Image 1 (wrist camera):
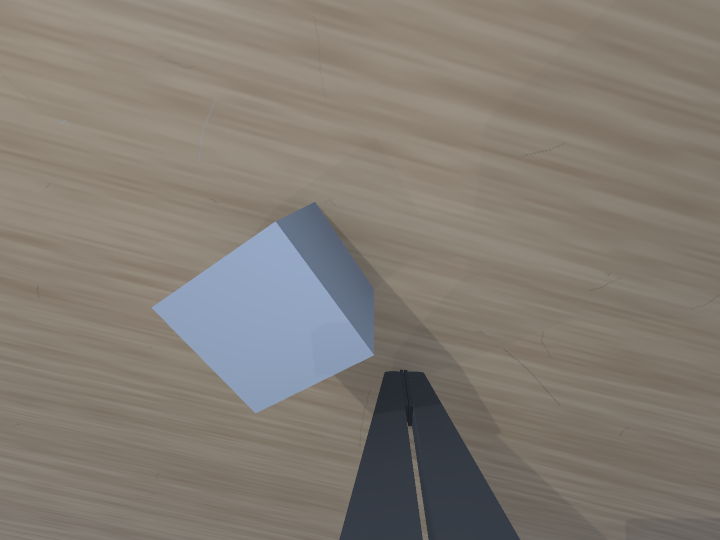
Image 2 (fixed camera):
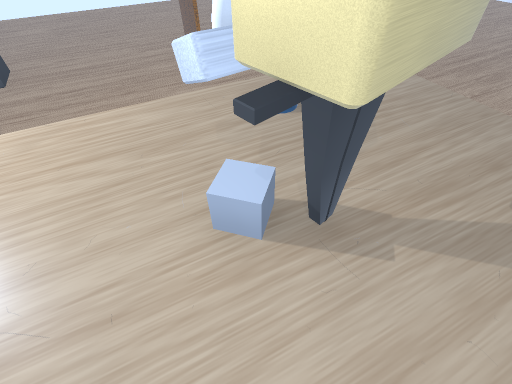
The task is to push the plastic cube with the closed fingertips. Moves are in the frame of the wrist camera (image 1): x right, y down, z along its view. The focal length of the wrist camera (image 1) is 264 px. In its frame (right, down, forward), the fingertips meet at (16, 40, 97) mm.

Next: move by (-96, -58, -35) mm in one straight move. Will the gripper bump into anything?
Yes

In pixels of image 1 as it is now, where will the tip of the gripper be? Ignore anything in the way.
(17, 192)

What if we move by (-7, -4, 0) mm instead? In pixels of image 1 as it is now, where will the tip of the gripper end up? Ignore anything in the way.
(385, 367)

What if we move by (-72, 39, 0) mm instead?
(205, 485)
